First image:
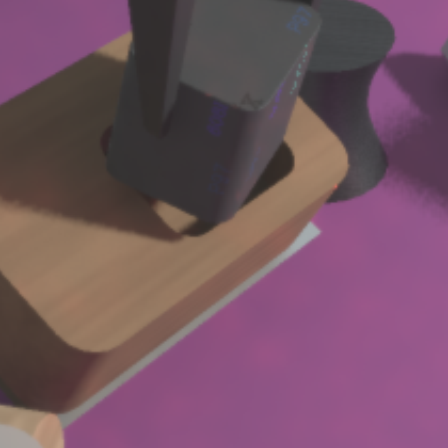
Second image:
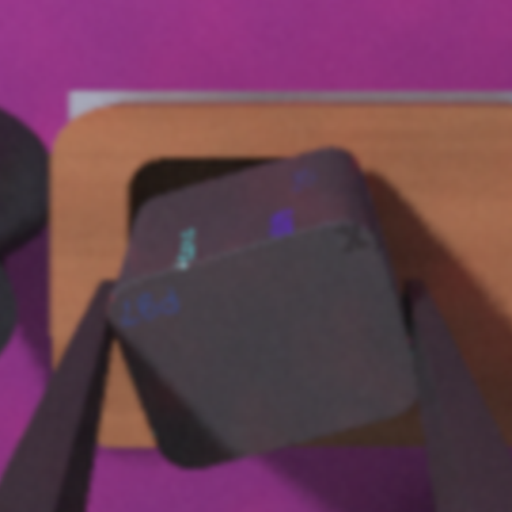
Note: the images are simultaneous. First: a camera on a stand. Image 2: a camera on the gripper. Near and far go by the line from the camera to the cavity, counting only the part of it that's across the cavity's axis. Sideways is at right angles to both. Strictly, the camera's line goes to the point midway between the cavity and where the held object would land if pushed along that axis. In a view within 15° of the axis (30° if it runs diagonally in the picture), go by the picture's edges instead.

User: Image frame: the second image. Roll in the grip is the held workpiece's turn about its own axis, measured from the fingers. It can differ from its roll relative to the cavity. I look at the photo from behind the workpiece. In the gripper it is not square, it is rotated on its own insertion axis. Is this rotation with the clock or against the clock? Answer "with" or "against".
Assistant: against
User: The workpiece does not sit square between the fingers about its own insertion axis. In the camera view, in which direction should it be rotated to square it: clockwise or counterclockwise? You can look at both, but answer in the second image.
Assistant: Clockwise
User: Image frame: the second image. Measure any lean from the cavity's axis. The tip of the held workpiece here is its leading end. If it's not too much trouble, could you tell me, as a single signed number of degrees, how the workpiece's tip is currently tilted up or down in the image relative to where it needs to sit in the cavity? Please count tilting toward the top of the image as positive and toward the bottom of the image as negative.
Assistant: +13°
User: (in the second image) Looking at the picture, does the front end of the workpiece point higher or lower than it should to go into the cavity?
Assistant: higher
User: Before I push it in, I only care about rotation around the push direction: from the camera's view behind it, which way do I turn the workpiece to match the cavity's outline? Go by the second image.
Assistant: Clockwise
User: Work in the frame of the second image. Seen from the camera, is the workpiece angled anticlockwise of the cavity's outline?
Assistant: Yes
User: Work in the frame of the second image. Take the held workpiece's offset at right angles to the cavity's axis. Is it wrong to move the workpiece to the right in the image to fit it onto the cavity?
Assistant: Yes
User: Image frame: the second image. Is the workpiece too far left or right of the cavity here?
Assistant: right
